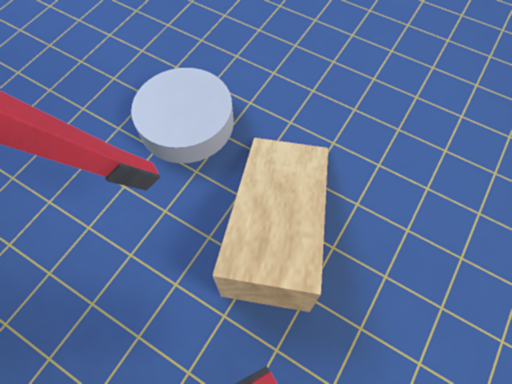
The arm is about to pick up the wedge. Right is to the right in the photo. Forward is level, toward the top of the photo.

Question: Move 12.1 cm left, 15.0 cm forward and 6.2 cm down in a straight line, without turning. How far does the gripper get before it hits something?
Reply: All the way
